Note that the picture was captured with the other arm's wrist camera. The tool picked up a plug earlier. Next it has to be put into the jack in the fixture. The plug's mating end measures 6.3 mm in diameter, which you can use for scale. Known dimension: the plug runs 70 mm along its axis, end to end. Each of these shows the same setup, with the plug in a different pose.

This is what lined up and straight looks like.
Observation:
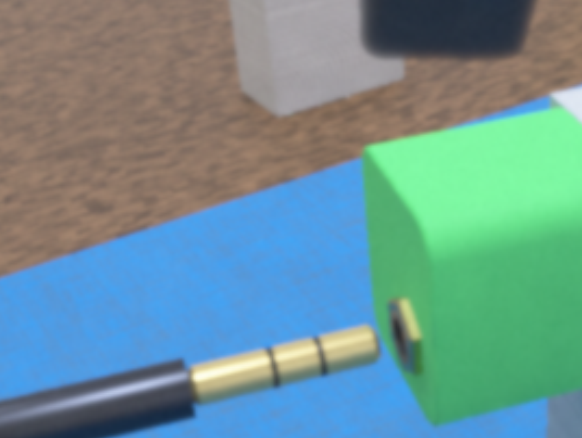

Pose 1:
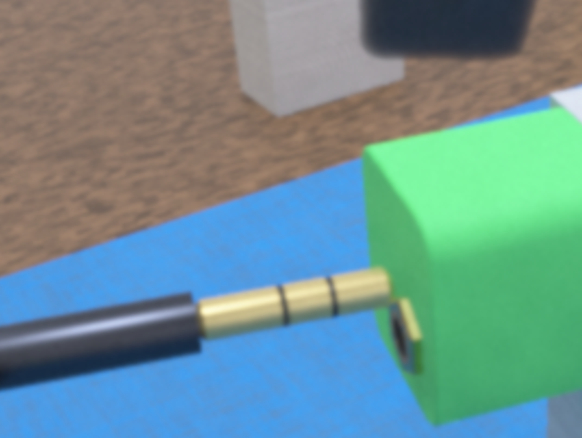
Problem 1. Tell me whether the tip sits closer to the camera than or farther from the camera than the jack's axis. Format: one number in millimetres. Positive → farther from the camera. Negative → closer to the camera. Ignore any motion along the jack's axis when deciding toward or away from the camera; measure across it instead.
-6.2

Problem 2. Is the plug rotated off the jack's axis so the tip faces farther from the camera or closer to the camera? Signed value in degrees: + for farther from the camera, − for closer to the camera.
0

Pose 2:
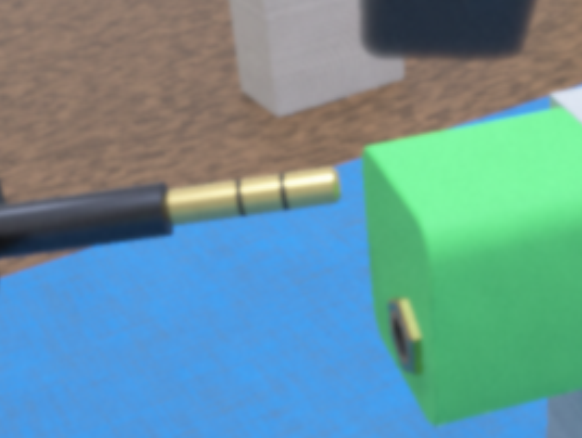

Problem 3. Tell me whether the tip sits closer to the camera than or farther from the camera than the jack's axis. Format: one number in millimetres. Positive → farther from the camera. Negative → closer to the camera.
15.6

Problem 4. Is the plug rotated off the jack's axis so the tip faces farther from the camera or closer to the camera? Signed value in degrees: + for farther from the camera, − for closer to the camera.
-15

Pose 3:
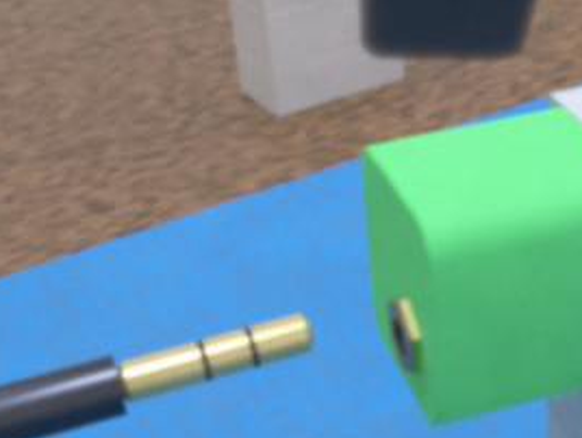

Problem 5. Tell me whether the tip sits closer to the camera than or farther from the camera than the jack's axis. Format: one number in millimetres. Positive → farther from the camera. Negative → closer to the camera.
0.0

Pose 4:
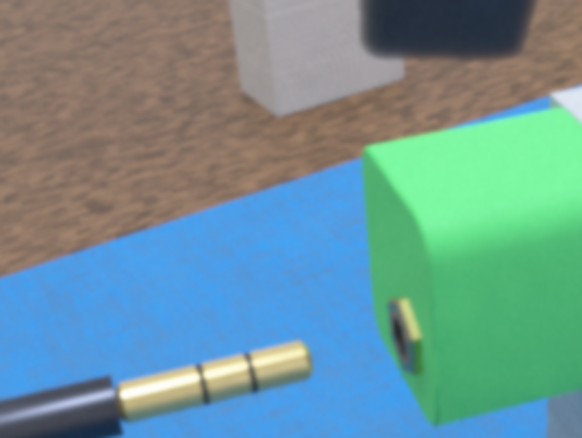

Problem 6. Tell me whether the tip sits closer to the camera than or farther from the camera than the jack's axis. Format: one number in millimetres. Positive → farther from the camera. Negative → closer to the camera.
0.0

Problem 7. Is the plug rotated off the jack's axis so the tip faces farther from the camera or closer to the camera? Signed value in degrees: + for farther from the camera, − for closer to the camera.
0

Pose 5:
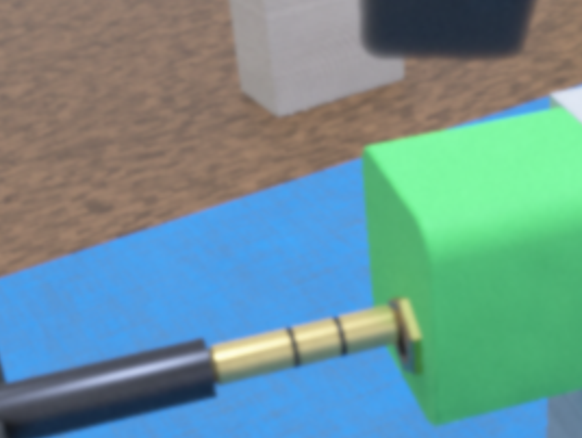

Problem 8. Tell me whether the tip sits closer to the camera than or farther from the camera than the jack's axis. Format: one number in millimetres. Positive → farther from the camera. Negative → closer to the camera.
-0.5

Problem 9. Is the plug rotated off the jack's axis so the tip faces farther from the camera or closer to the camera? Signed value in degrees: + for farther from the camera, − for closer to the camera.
0

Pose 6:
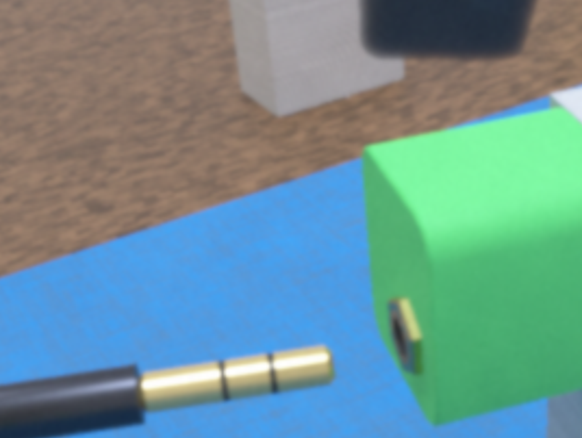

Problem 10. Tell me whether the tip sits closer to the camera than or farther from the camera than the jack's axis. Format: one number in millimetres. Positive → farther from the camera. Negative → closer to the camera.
-0.3

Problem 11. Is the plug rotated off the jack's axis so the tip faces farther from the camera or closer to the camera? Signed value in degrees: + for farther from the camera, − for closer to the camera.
-7

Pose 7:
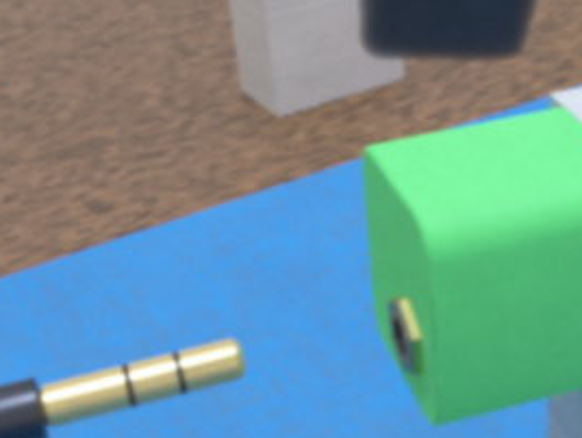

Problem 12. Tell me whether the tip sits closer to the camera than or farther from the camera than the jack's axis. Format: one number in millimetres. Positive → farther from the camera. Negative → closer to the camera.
-4.6

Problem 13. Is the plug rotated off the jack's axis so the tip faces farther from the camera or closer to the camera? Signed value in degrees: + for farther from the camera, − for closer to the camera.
-1
